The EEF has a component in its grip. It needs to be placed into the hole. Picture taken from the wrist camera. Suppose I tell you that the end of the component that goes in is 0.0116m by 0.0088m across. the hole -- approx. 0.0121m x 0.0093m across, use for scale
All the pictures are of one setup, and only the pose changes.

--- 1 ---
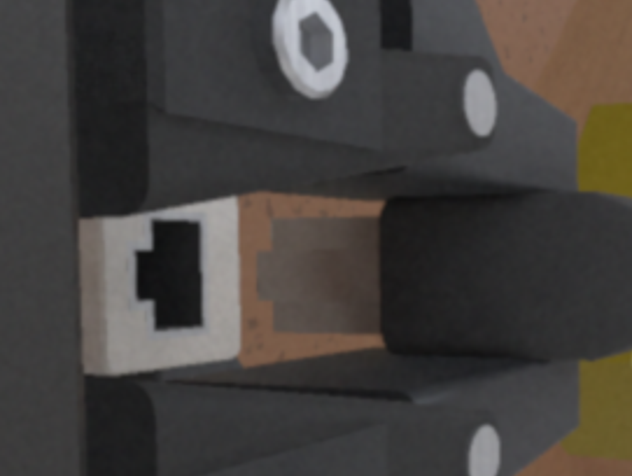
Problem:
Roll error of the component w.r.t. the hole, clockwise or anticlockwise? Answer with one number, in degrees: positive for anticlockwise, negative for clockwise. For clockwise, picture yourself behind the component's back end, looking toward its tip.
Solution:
0
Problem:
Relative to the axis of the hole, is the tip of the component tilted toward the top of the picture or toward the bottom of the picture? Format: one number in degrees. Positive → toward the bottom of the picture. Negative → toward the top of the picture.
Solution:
0
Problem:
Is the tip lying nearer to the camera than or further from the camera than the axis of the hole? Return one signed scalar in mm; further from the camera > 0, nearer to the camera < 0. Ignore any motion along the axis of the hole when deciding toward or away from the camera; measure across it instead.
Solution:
0

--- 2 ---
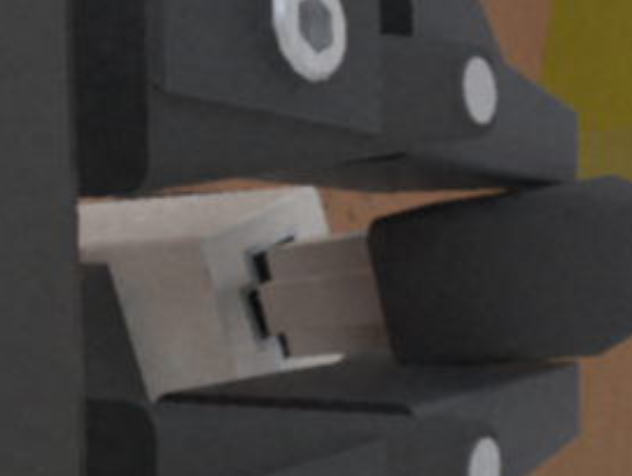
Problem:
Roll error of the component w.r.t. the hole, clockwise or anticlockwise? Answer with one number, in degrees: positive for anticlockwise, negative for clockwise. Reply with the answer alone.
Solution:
-9
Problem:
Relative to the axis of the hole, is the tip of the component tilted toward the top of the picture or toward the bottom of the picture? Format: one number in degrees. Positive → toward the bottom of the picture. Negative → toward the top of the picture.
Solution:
4
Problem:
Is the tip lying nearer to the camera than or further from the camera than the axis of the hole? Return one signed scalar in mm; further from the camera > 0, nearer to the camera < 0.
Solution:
-2

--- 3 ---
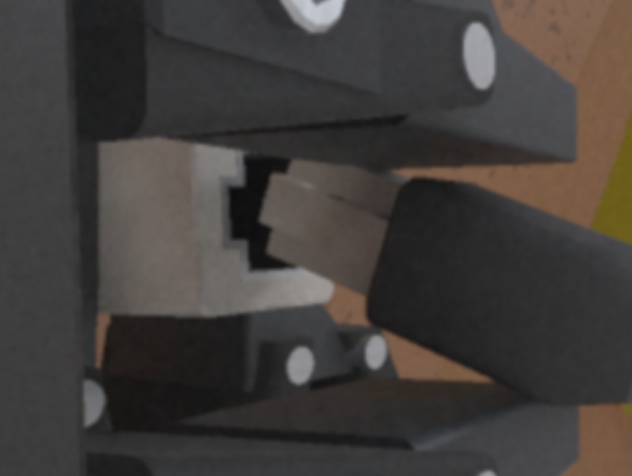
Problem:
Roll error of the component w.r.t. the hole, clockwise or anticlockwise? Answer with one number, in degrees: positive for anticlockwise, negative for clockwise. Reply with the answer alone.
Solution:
-2
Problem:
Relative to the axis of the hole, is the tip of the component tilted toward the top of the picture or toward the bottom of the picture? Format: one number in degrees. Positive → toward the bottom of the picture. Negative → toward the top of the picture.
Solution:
-20
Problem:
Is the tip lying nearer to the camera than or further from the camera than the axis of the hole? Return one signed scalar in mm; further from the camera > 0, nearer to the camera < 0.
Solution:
1

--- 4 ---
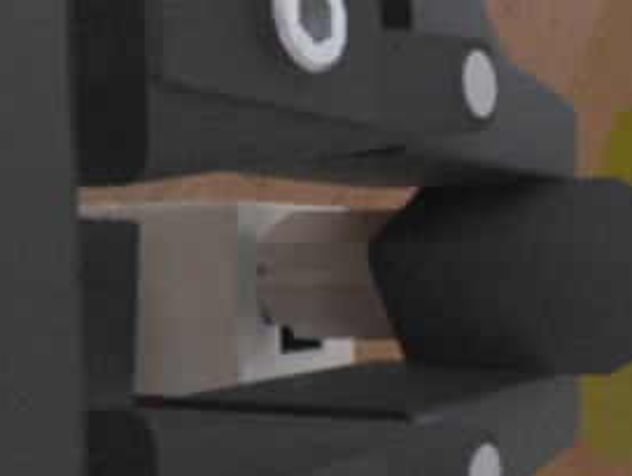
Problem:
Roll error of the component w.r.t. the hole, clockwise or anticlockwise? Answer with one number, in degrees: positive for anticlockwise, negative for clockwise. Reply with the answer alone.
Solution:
31
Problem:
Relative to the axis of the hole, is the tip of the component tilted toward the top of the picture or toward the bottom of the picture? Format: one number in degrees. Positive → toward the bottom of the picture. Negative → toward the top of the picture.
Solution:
0
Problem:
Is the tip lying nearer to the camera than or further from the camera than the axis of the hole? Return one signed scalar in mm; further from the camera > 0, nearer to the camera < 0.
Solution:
-4

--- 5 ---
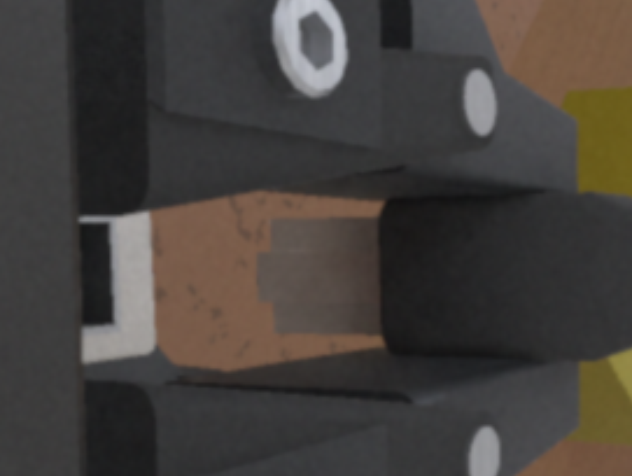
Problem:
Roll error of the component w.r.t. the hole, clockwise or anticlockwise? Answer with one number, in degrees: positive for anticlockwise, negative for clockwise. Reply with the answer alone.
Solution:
0
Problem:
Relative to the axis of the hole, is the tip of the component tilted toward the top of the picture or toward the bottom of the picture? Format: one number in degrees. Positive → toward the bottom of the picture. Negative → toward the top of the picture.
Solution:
0
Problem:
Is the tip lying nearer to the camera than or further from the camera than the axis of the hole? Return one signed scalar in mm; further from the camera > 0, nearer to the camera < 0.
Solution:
0
